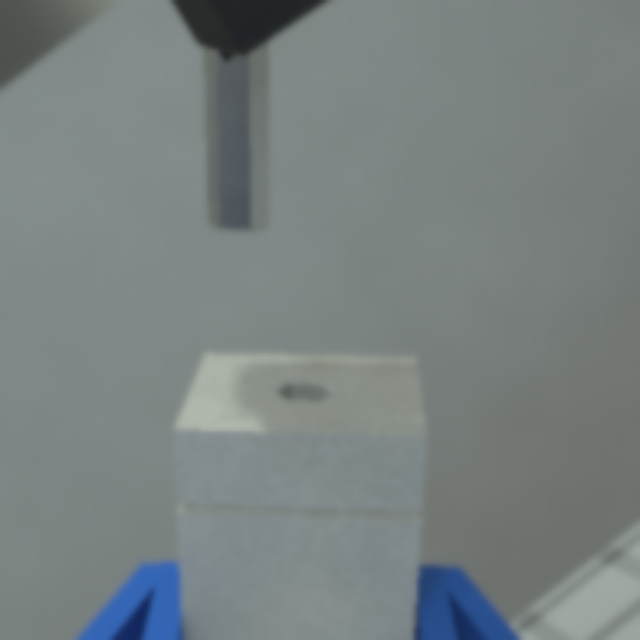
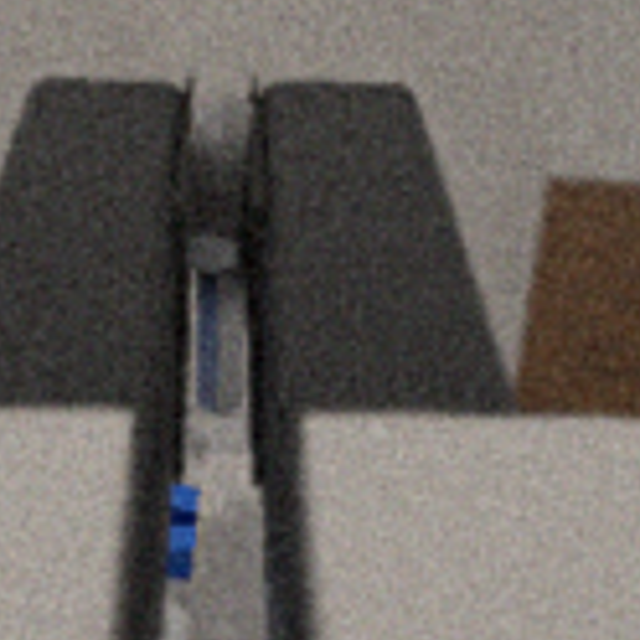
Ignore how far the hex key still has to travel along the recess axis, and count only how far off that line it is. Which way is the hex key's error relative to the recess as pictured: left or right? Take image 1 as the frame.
Left

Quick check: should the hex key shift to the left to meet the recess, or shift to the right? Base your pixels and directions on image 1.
It should shift to the right.

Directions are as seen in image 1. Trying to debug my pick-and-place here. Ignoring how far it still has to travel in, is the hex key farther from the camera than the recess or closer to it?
Closer

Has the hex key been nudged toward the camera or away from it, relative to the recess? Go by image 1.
Toward it
